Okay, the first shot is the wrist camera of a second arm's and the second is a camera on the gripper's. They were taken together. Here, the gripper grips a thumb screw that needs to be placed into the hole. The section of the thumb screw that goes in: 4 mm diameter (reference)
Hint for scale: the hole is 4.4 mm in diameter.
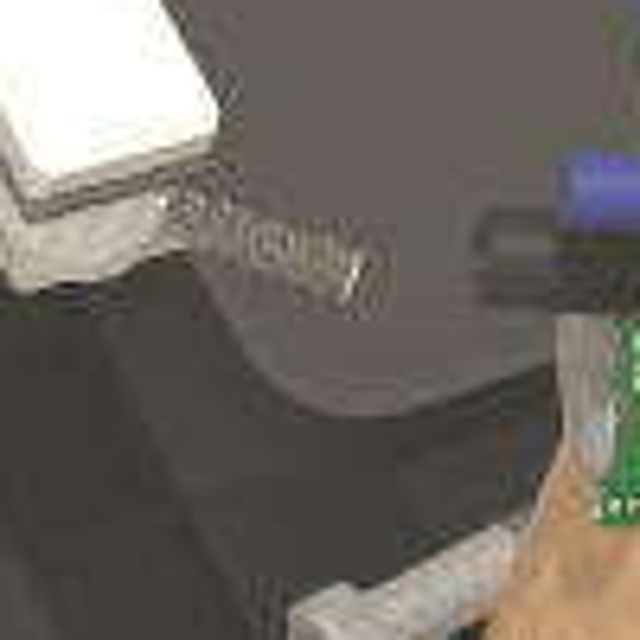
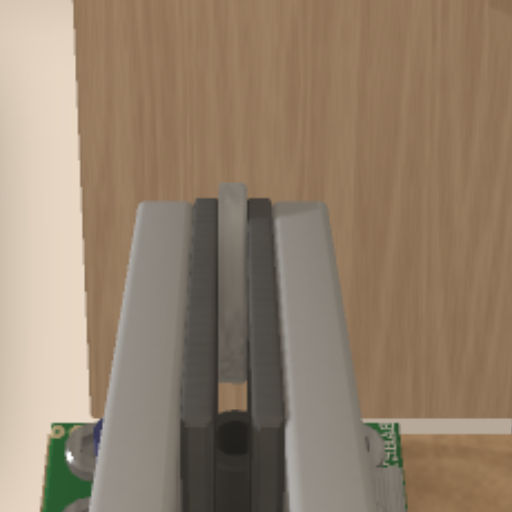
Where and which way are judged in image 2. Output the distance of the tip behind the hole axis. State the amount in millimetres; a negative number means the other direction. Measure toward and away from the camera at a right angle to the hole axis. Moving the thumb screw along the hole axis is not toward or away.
+2.8
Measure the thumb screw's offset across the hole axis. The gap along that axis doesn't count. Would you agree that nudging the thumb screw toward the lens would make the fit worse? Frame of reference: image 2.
No
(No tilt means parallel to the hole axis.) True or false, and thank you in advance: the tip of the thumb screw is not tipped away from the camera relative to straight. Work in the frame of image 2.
False
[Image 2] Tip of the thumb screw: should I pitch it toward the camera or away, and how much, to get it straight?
Toward, 21°
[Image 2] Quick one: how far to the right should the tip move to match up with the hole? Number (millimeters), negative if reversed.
+0.4
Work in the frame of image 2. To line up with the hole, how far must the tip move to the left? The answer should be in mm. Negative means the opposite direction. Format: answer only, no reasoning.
-0.4
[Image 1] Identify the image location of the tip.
[356, 276]
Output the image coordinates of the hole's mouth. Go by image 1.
[480, 255]
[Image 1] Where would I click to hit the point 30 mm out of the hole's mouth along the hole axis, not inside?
[65, 232]
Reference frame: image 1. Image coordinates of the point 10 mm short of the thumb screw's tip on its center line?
[225, 229]
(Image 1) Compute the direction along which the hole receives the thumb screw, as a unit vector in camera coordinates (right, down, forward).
[1.00, 0.06, -0.04]
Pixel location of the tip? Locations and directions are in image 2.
[231, 358]
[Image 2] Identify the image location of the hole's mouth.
[235, 438]
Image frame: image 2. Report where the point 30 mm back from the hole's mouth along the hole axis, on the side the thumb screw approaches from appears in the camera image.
[236, 229]
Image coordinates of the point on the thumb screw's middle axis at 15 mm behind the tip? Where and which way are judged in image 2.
[232, 304]
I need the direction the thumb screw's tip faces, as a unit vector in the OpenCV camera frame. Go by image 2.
[0.00, 0.37, 0.93]
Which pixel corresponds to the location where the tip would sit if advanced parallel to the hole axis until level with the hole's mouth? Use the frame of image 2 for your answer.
[231, 415]
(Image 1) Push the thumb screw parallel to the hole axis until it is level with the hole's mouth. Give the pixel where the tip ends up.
[484, 284]
